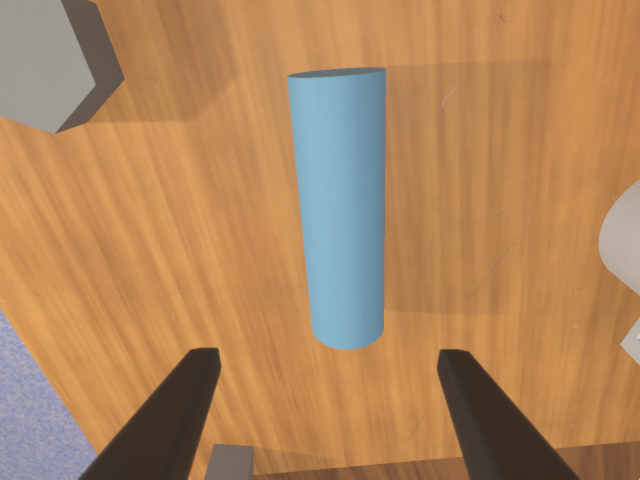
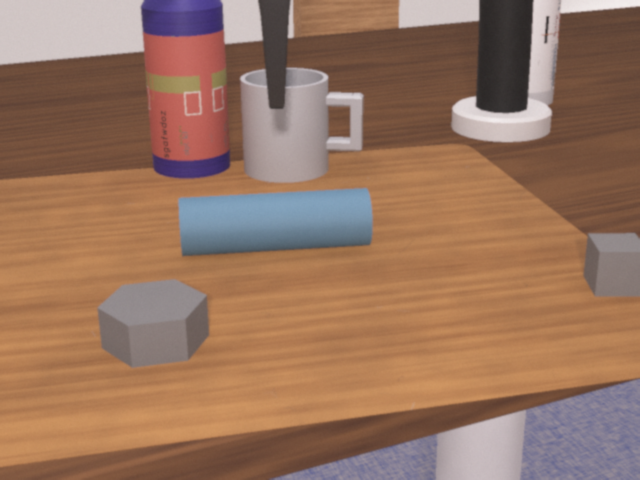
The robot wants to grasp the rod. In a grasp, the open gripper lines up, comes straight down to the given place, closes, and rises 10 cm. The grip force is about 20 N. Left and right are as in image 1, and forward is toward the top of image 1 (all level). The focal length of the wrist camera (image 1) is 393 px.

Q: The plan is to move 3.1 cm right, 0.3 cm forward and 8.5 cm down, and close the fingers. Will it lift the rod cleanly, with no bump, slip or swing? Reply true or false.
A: false
